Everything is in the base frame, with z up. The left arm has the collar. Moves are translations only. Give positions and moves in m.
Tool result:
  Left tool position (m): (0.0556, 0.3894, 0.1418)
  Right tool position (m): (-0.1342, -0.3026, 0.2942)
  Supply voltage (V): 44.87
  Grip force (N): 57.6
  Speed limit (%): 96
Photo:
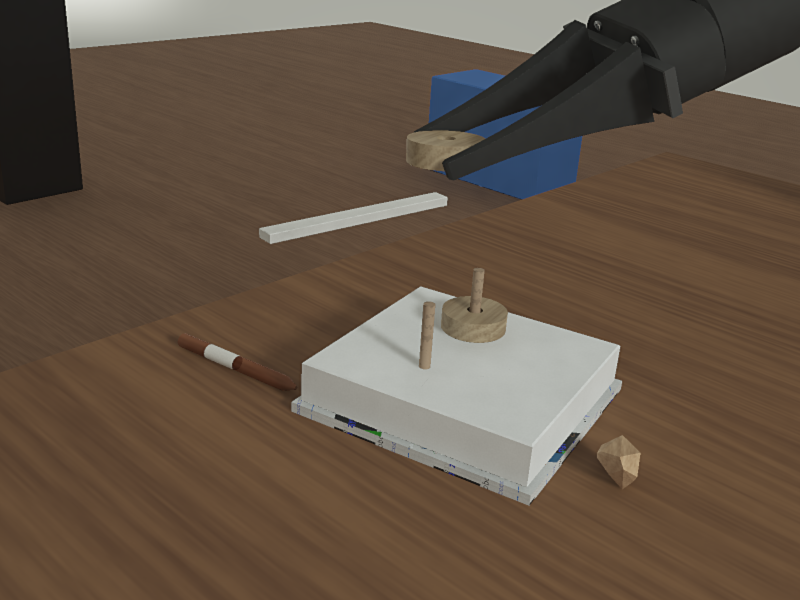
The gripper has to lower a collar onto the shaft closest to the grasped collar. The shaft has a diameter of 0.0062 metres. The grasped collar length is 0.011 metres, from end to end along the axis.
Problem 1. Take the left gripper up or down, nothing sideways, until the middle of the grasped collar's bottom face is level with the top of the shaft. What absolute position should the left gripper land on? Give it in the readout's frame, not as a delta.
(0.0556, 0.3894, 0.0686)
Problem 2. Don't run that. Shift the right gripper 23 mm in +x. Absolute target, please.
(-0.1112, -0.3026, 0.2942)
